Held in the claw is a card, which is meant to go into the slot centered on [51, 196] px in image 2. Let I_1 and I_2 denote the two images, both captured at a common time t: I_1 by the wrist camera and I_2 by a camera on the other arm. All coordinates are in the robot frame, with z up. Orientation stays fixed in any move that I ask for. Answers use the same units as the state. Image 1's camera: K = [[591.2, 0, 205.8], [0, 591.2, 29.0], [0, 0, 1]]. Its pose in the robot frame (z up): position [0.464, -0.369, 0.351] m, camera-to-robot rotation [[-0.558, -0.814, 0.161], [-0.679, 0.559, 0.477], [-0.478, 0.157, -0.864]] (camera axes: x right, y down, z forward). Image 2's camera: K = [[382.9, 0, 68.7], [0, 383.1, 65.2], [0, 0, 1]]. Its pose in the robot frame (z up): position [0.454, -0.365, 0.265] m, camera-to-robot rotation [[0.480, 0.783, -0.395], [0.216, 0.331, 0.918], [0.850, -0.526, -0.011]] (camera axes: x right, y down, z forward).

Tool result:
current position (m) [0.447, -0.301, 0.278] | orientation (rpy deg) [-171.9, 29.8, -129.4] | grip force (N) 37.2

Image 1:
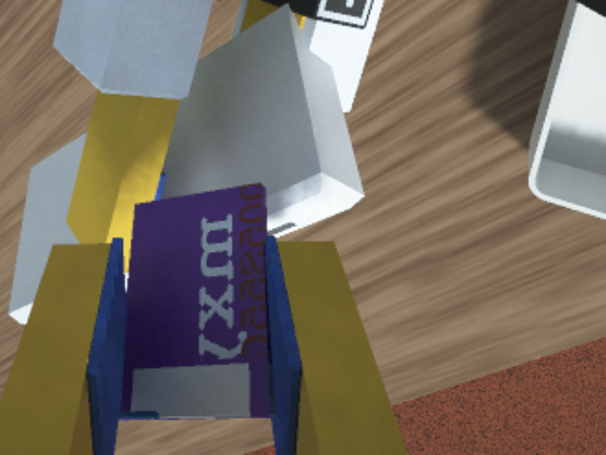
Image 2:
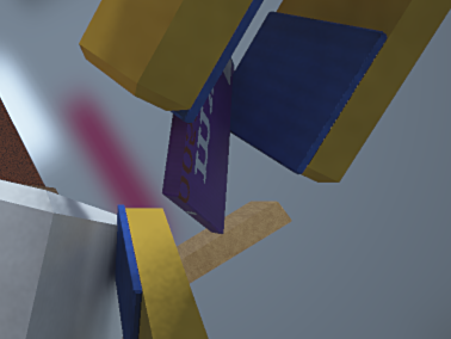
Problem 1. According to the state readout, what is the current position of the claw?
[0.447, -0.301, 0.278]
